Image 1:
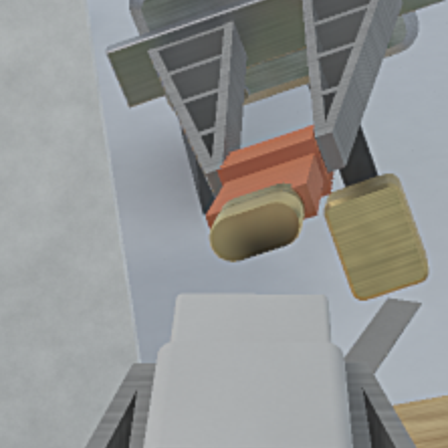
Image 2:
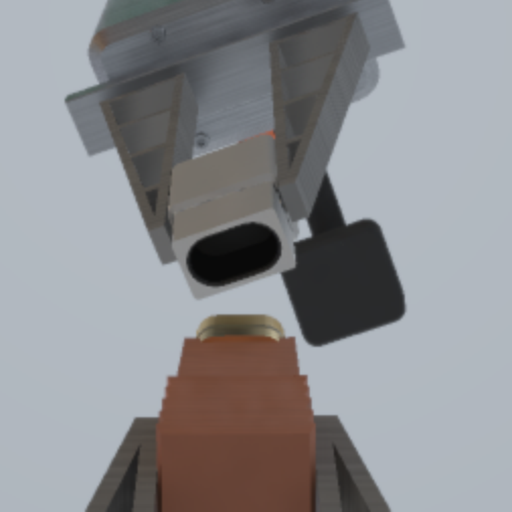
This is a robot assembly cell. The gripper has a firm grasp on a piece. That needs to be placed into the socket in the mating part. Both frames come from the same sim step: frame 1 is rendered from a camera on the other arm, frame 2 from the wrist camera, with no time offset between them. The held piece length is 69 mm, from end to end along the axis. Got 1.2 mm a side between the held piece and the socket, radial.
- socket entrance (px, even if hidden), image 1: (252,336)
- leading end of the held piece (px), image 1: (254,232)
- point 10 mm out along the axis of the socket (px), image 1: (253,301)
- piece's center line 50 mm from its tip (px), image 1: (275,177)
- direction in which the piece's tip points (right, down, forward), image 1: [-0.09, 0.05, -0.99]
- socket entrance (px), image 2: (233,254)
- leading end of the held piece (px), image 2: (240,335)
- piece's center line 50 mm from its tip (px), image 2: (237,427)
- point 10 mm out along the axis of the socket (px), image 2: (234,278)
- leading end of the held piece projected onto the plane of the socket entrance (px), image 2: (239,266)
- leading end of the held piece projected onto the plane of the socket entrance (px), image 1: (252,319)
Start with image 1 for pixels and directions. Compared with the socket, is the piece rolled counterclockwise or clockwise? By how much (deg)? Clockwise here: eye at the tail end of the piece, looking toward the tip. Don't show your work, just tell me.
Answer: clockwise, 20 deg
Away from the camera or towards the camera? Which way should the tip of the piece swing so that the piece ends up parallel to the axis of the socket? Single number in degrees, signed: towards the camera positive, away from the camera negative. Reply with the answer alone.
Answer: -15
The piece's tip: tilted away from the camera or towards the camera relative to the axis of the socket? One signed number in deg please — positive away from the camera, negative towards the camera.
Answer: -15
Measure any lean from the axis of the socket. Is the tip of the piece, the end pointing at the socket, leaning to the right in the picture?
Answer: No
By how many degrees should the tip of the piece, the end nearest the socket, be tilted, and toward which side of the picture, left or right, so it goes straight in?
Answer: 5° to the right
